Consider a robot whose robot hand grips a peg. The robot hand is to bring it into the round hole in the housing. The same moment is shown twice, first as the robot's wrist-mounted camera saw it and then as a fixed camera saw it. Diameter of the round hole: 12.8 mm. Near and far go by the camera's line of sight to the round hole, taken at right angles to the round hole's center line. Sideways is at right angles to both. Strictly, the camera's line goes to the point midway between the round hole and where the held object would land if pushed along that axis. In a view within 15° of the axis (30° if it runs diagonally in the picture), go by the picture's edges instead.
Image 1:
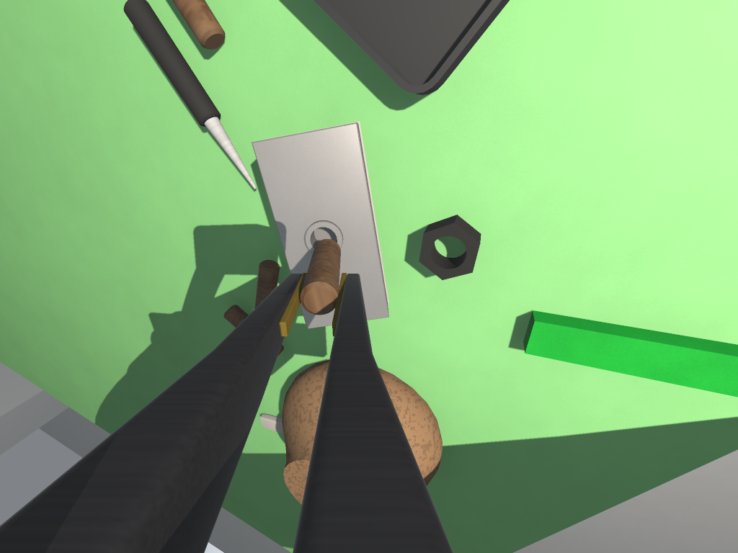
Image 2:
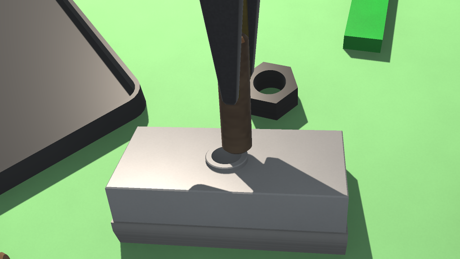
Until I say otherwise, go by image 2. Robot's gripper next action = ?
Swing the peg's rear end 3° closer to the camera, pivoting on its tip. Move the peg 4.7 mm left. Then slide it straight in.
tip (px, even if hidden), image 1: x=327, y=250
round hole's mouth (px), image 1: x=323, y=240
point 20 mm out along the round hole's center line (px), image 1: x=317, y=254
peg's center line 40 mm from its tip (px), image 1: x=321, y=288
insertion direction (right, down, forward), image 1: [0.00, -0.41, 0.91]
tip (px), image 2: x=237, y=147
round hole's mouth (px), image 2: x=226, y=154
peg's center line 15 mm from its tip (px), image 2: x=235, y=116
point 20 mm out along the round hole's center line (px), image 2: x=223, y=114
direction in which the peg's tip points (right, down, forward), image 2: [0.05, 0.87, 0.49]
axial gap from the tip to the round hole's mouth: 2.9 mm
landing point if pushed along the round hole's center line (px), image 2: x=237, y=153
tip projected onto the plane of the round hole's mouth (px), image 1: x=328, y=248
